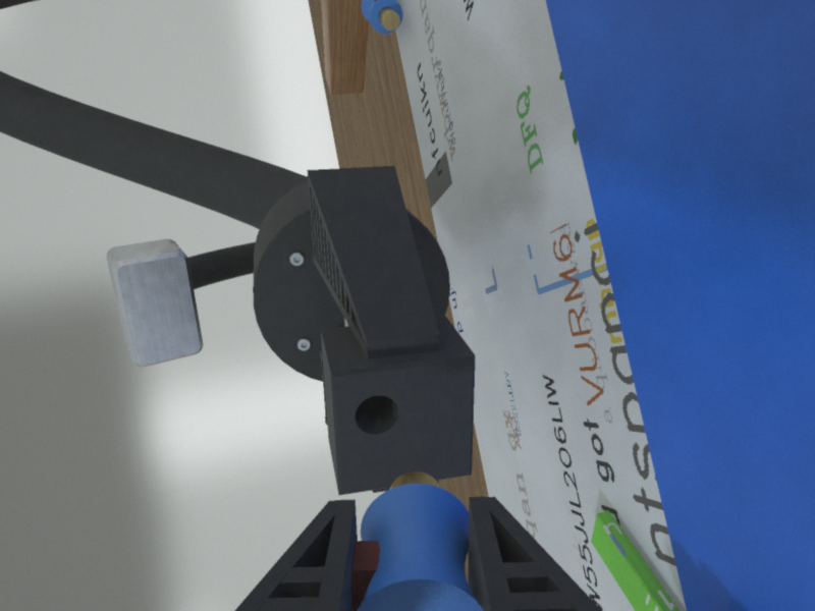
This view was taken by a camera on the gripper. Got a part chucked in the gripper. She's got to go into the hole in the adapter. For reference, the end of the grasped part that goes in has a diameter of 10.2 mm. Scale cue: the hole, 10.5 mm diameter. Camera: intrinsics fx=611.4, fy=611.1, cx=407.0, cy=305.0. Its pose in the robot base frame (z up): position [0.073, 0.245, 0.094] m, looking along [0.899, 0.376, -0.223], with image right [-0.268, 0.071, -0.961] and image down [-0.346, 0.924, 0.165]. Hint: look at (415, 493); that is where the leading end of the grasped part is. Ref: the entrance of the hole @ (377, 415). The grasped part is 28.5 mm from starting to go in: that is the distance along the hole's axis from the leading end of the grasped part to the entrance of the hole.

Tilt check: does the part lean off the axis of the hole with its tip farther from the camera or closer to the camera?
farther

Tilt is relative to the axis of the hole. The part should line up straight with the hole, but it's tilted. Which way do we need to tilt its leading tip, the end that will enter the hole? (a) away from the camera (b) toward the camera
b

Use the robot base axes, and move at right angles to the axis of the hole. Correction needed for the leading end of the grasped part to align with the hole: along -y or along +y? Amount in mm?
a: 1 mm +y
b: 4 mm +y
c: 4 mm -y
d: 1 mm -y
d

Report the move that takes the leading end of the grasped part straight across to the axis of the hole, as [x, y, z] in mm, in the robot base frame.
[0.1, -1.1, 2.4]

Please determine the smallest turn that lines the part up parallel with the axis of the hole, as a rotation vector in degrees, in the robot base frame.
[0, -12, -5]

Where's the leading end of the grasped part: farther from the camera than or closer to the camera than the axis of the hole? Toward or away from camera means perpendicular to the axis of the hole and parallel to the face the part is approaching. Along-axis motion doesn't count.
farther

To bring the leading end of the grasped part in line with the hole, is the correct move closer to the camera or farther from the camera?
closer

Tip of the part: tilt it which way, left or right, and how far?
11° to the left

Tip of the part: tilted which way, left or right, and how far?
11° to the right

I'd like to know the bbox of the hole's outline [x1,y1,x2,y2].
[355, 395, 398, 434]

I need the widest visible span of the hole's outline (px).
45 px

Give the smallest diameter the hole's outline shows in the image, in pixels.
38 px

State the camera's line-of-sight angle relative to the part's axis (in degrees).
34°

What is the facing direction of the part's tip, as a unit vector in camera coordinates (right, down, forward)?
[-0.01, -0.29, 0.96]

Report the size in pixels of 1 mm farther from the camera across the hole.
3.6

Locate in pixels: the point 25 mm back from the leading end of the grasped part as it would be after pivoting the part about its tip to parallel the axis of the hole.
(452, 593)

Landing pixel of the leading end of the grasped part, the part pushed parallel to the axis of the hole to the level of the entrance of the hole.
(387, 417)

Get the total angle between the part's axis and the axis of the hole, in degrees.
13°
